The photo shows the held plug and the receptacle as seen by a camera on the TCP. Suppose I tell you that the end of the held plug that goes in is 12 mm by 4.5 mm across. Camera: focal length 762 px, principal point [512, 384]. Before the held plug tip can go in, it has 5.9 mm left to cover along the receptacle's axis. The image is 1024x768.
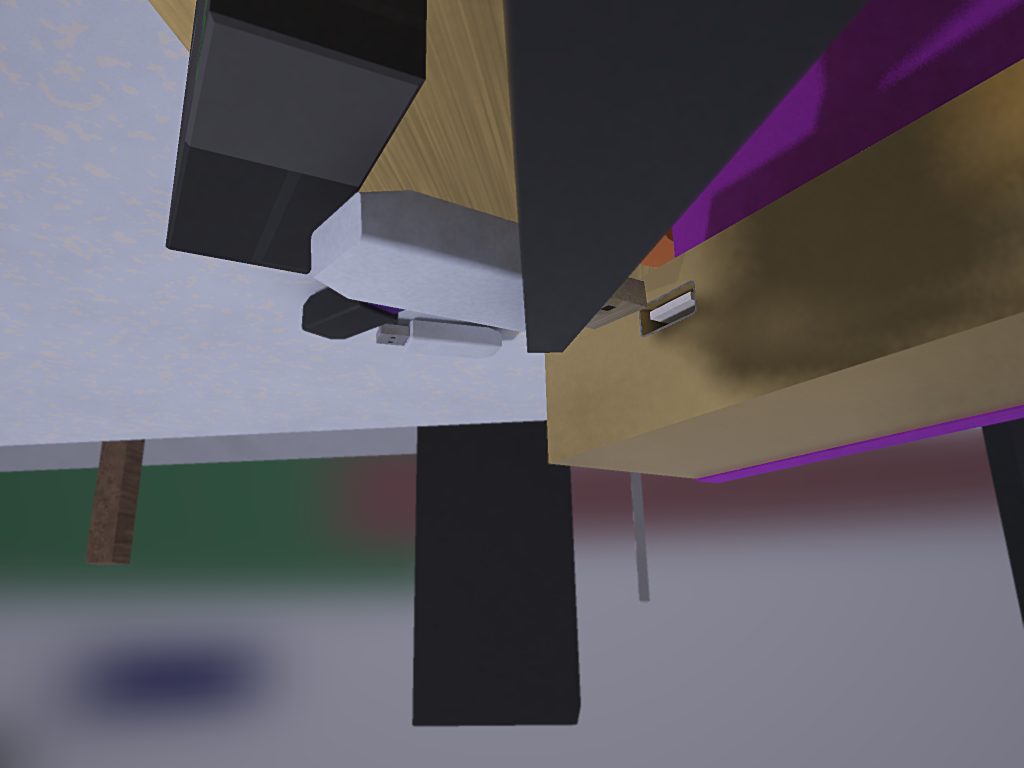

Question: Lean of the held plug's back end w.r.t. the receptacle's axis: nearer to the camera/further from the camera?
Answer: nearer
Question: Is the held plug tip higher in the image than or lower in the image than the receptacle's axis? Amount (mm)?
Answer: 1.2 mm lower
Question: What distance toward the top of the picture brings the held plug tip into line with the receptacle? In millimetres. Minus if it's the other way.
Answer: +1.2
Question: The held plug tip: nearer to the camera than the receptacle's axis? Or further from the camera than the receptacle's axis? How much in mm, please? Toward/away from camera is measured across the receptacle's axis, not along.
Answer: 4.8 mm further
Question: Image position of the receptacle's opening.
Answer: [666, 310]
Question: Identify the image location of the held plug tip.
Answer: [619, 306]
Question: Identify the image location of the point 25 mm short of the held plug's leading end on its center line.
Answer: [500, 277]
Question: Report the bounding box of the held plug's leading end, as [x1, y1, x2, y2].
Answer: [591, 280, 648, 330]
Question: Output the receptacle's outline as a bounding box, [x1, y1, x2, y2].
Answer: [640, 281, 695, 336]
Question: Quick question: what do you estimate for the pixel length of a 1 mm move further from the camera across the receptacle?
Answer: 4.0
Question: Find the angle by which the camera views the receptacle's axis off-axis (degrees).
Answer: 50
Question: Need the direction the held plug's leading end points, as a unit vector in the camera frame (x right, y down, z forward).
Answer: [0.77, 0.10, 0.62]
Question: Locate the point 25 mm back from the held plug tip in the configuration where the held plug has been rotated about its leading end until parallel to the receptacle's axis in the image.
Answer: [487, 274]
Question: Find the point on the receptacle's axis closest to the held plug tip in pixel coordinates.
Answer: [638, 303]
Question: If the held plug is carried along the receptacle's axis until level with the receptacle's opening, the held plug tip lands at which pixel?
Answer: [646, 312]
